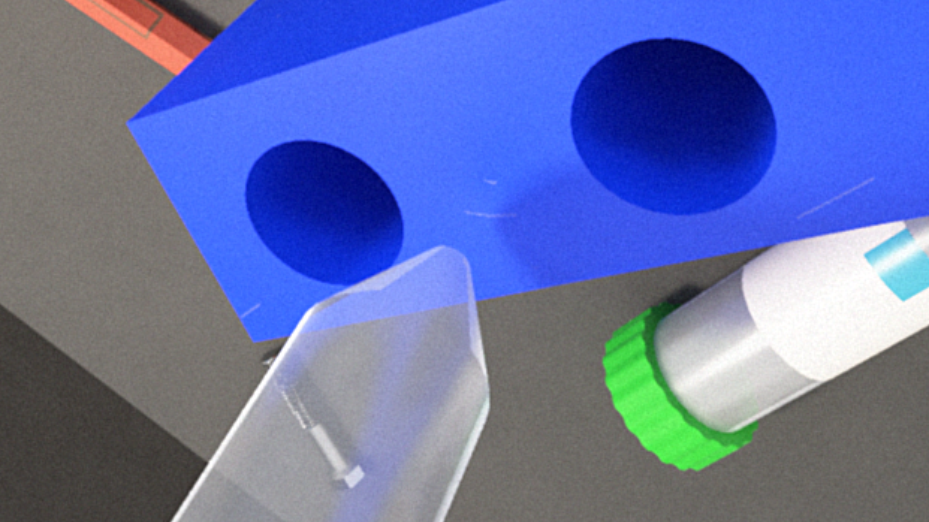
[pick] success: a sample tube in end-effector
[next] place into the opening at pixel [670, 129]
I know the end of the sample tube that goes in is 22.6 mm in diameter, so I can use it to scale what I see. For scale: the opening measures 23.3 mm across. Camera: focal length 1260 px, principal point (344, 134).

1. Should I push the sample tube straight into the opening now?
Not yet. Move the sample tube 17.2 mm right and 23.0 mm towards the camera. Then slide it straight in.
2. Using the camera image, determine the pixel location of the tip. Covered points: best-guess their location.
(447, 265)
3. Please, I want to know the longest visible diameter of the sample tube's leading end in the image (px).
47 px
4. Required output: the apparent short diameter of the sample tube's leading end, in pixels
35 px
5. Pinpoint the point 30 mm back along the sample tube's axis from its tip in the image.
(356, 437)
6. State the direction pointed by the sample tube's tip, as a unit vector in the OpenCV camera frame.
[0.38, -0.51, 0.77]
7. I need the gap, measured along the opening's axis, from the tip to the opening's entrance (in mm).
11.0 mm
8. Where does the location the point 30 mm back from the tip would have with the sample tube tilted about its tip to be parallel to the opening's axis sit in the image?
(359, 432)
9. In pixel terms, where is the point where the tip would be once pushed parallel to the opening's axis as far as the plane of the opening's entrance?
(473, 216)
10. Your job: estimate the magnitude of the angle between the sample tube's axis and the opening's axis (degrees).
2°
